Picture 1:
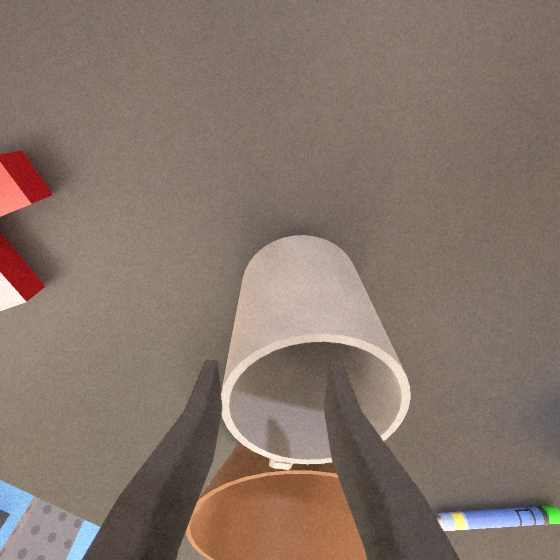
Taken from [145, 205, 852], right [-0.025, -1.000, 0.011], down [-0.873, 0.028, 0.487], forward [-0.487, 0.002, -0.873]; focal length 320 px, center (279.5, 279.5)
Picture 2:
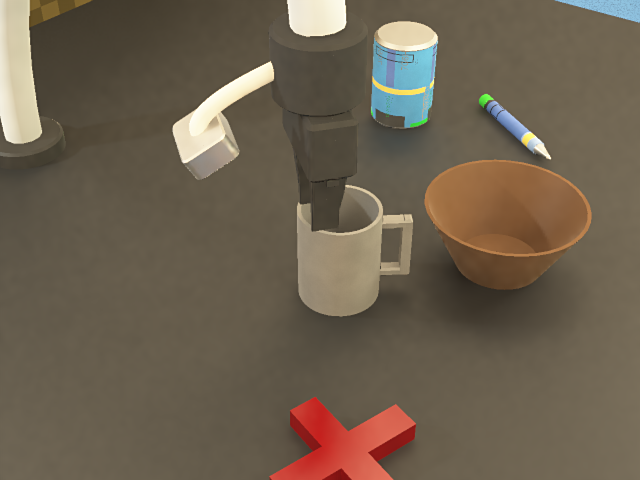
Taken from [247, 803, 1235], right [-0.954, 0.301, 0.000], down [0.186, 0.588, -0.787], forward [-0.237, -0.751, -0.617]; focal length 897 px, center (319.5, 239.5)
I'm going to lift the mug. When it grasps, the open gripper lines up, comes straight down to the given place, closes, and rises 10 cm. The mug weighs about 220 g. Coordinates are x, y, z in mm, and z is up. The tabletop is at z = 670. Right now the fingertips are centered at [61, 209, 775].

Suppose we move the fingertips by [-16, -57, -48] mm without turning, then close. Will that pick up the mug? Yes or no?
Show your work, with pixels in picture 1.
Open fingertips: [355, 330] and [427, 331]
Their height above the table: 57 mm
Way in: clear.
The fingers overlap it by 37 mm from their tips.
Width at the pads: 8 mm
Once gripped, the pads press on it about 5° from head-on.
Weight: about 220 g
Center of mass: [301, 335], 39 mm horizontally from the middle of where it's gripped
The pads can hold that.
Answer: Yes

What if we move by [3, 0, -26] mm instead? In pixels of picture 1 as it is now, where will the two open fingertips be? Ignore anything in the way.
[229, 332] and [317, 332]

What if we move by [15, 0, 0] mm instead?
[214, 351] and [328, 352]

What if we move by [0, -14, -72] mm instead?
[265, 281] and [333, 282]

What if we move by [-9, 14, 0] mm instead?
[184, 404] and [286, 405]
